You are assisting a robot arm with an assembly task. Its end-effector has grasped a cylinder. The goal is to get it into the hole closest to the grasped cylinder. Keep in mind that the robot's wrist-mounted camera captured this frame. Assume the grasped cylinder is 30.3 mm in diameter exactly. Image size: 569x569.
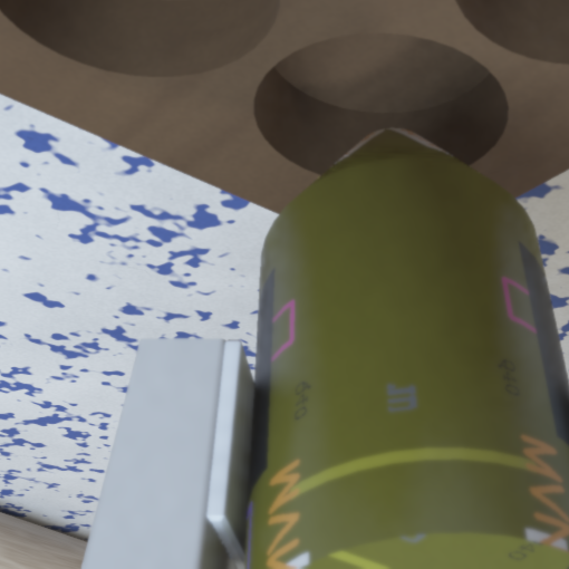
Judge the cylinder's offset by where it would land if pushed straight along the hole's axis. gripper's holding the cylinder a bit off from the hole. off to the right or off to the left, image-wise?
to the right
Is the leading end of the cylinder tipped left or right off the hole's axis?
left
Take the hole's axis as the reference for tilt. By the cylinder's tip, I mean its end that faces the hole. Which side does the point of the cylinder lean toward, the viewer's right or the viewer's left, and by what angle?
The viewer's left, 3.6°
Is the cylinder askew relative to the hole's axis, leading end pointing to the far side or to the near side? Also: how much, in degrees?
15.1° to the far side
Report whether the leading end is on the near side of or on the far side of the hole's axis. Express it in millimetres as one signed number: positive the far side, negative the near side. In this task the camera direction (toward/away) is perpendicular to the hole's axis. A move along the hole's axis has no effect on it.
1.5
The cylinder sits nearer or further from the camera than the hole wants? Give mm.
Further, 1.5 mm.
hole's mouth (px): (381, 116)
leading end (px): (391, 156)
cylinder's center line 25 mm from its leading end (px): (404, 312)
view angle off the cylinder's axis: 40.8°
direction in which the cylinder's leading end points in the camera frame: [-0.07, -0.66, 0.75]
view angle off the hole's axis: 53.6°
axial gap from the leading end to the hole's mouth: 4.9 mm
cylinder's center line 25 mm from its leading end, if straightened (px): (388, 346)
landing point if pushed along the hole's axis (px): (392, 124)
